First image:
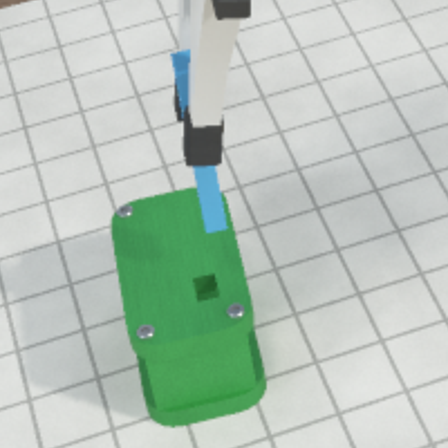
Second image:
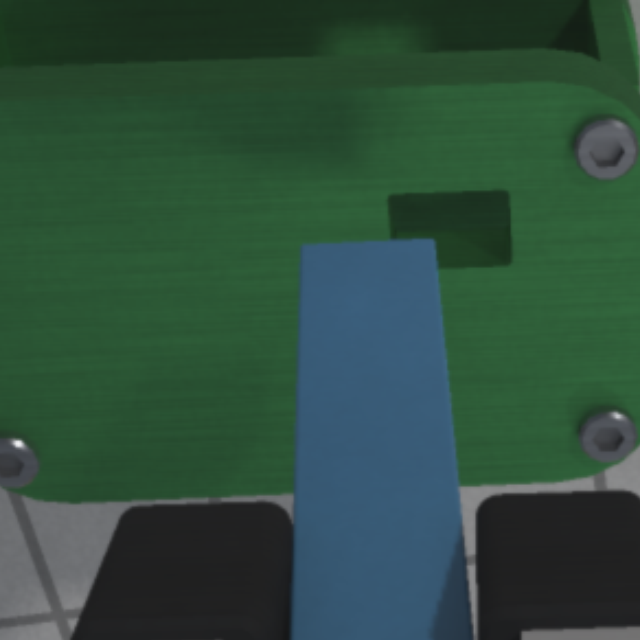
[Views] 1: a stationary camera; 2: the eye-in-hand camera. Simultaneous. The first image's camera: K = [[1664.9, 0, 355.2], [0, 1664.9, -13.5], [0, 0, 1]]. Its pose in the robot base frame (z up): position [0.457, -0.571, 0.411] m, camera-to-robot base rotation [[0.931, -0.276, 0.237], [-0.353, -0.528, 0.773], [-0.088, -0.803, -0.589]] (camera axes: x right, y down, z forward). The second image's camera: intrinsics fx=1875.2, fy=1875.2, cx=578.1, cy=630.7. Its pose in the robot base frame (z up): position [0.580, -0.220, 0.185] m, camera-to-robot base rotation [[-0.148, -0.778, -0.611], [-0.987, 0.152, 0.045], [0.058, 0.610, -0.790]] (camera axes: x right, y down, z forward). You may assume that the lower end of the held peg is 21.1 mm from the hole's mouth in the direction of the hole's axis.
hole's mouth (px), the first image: [206, 287]
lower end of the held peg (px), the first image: [214, 221]
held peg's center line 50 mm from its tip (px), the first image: [191, 100]
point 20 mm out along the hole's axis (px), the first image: [196, 241]
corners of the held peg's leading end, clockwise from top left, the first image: [203, 213], [221, 209], [226, 229], [207, 233]
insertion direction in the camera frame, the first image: [0.09, 0.80, 0.59]
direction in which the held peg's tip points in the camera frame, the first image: [0.08, 0.78, 0.63]
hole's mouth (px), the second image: [450, 230]
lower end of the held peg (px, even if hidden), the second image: [370, 278]
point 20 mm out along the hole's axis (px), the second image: [451, 346]
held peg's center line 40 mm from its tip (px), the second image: [382, 601]
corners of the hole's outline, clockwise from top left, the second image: [386, 194], [509, 189], [512, 266], [392, 270]
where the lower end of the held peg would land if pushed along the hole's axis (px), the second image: [377, 160]
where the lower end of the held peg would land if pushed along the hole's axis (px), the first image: [223, 270]

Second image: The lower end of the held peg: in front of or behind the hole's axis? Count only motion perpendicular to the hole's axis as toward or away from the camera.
in front

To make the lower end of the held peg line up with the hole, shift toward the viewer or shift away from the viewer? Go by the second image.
away

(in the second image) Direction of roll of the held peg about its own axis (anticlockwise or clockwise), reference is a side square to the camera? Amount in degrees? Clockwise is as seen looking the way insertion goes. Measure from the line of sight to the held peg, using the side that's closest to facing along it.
anticlockwise, 2°

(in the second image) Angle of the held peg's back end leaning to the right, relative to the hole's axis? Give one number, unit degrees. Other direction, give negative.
+3

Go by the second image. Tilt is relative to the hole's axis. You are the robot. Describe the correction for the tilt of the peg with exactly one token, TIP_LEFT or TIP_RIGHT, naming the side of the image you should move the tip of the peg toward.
TIP_RIGHT

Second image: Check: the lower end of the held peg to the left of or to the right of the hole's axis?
left

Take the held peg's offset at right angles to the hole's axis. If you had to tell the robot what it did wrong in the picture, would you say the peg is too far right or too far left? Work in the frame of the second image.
I'd say it's too far left.

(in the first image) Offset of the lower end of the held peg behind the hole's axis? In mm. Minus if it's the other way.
+5.8

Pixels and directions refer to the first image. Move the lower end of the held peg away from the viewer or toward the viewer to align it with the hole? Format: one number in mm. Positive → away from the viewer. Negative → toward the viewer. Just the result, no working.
-5.8

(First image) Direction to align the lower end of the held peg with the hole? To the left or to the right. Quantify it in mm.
left, 6.4 mm

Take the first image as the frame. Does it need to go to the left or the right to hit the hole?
left
